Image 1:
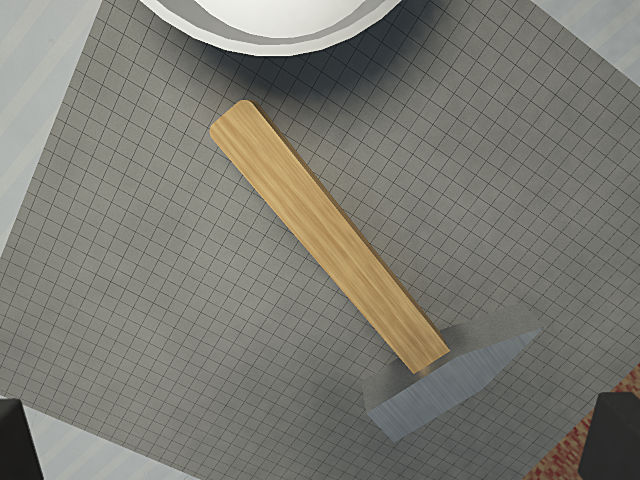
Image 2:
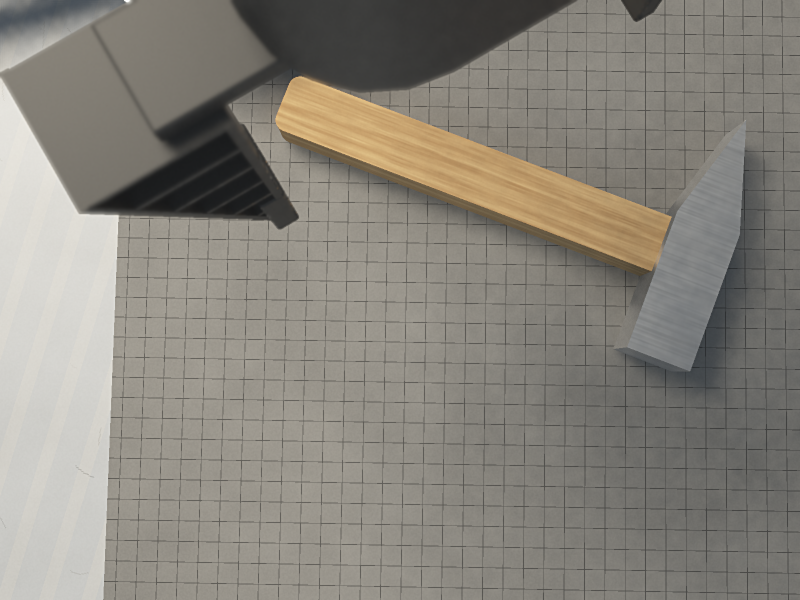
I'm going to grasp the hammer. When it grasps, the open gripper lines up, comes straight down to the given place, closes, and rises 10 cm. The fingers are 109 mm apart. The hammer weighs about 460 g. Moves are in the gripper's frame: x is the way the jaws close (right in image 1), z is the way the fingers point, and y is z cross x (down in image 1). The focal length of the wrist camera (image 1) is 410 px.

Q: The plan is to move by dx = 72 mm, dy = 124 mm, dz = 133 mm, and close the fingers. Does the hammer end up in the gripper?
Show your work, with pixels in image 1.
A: Open fingertips: [342, 425] and [521, 423]
Their height above the table: 5 mm
Way in: clear.
The fingers overlap it by 20 mm from their tips.
They only catch its edge, so the first finger pushes it aside.
Answer: No.
